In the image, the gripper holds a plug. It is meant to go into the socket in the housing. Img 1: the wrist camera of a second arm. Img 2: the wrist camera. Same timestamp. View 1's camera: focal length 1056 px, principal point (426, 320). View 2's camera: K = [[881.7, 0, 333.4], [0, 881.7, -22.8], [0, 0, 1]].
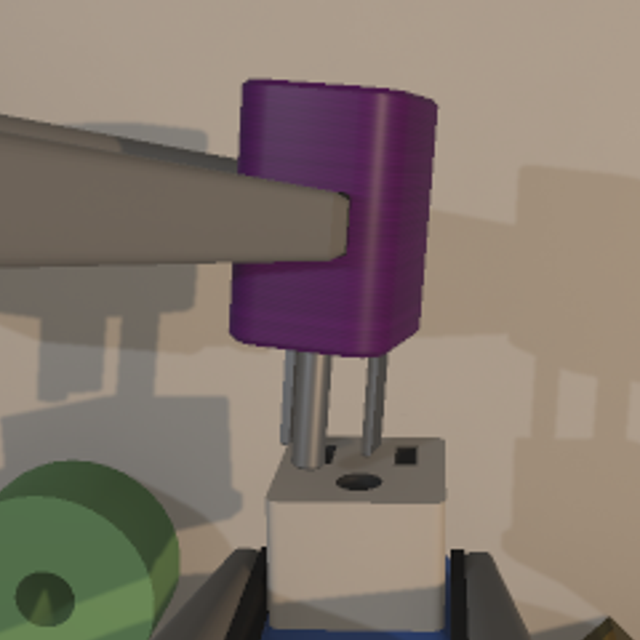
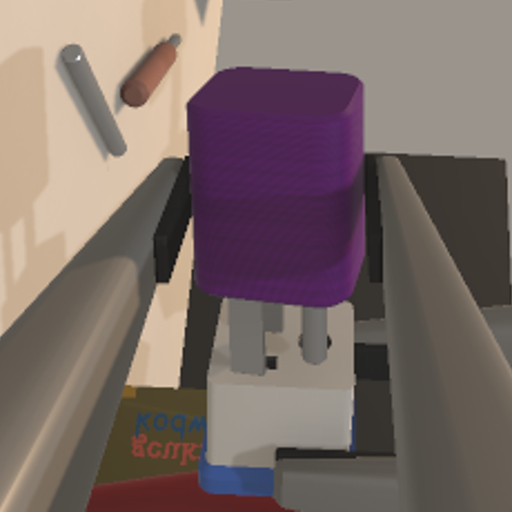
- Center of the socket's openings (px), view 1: (362, 467)
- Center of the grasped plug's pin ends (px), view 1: (320, 455)
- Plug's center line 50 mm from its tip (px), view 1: (344, 110)
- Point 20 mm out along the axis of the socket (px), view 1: (361, 335)
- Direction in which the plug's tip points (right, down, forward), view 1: [-0.08, 0.98, 0.16]
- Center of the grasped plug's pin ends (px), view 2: (284, 354)
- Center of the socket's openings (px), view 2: (284, 339)
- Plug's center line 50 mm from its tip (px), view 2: (278, 105)
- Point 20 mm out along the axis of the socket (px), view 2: (288, 252)
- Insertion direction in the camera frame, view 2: [-0.05, 0.95, 0.30]
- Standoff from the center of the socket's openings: 1.9 mm
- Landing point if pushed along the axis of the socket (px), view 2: (284, 362)
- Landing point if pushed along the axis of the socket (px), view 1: (320, 467)

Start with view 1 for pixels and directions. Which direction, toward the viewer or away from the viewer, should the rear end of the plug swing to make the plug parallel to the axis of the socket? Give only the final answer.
Toward

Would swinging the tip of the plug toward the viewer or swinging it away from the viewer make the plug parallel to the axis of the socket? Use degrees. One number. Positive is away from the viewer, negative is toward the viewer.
3.3

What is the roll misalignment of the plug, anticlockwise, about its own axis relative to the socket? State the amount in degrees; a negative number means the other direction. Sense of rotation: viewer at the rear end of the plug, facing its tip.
-11.3

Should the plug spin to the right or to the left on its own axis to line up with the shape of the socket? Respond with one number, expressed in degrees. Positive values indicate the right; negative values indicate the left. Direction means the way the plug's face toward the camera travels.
11.3
